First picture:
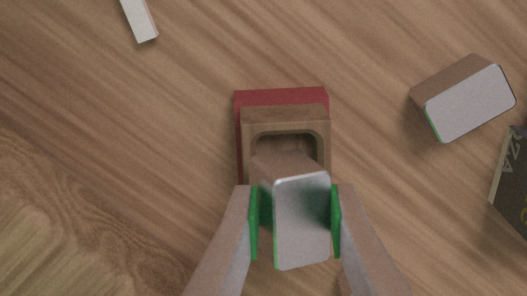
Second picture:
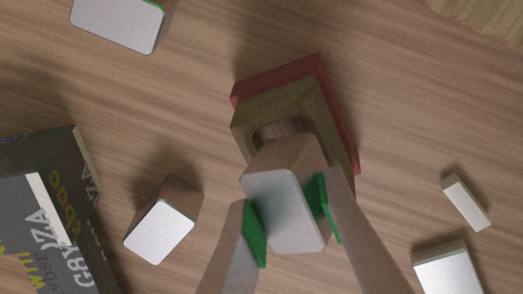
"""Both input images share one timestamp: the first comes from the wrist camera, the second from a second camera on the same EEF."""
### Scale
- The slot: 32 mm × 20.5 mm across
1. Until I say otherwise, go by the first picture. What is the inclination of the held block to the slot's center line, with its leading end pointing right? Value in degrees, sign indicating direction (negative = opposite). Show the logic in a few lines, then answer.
Leading end at [276, 194]
20 mm back along its center line: [302, 221]
If it were straight, that would be at [280, 222]
The difference has a component of 21.3 px right
At about 3.43 px/mm, that's 21.3 / 3.43 = 6.2 mm
Its tail end leans asin(6.2 / 20) = 18° that way, so its leading end points left
Answer: -18
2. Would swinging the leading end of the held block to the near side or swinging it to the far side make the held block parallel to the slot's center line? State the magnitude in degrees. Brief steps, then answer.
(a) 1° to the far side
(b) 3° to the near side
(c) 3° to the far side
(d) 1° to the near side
Leading end at [276, 194]
20 mm back along its center line: [302, 221]
If it were straight, that would be at [280, 222]
The difference has a component of 3.7 px to the far side
At about 3.07 px/mm, that's 3.7 / 3.07 = 1.2 mm
Its tail end leans asin(1.2 / 20) = 3° that way, so its leading end points to the near side
Answer: c
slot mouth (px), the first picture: [287, 180]
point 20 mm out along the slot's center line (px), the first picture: [293, 206]
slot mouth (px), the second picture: [294, 166]
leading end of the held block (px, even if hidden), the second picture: [305, 174]
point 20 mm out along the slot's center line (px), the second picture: [291, 198]
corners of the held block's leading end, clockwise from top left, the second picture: [265, 140], [313, 132], [344, 208], [297, 212]
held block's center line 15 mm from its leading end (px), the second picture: [289, 202]
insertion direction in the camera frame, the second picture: [0.09, -0.47, 0.88]
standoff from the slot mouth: 9.1 mm
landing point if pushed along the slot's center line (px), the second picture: [305, 160]
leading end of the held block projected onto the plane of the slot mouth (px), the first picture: [274, 183]
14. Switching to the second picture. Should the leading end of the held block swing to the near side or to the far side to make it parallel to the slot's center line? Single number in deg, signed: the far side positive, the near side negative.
7
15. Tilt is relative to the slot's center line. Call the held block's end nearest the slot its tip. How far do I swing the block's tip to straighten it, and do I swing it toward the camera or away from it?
7°, away from the camera
